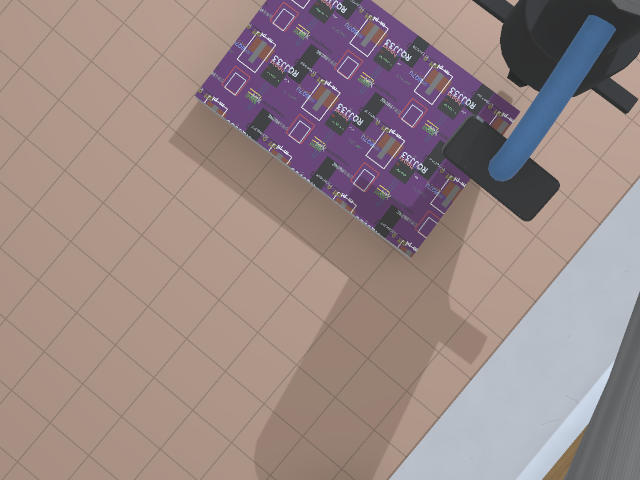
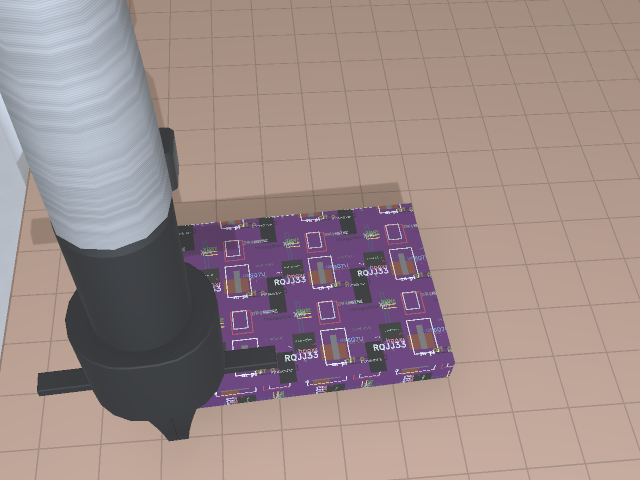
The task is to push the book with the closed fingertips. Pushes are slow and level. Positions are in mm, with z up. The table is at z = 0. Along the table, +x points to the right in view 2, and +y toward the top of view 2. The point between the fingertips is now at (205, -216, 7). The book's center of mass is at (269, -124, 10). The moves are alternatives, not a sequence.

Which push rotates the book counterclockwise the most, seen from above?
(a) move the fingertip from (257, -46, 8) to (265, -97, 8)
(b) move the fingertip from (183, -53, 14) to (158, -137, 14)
(b)

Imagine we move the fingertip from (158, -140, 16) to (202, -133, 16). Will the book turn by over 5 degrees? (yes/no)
no

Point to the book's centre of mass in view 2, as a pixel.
(292, 300)

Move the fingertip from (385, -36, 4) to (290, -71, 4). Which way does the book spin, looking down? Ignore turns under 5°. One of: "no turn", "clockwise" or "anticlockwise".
anticlockwise

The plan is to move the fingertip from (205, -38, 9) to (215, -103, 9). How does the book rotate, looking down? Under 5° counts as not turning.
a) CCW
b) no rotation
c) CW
a

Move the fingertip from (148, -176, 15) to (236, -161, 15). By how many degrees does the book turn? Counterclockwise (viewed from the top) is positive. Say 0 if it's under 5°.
11

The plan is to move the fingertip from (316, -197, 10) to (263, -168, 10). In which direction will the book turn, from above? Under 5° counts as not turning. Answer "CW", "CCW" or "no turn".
CW

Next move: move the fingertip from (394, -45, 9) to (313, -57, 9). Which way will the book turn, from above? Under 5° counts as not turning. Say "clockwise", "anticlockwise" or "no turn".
anticlockwise

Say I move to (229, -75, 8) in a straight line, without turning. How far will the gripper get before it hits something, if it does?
About 18 mm

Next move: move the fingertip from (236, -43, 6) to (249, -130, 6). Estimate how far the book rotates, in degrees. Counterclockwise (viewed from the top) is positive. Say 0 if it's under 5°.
15
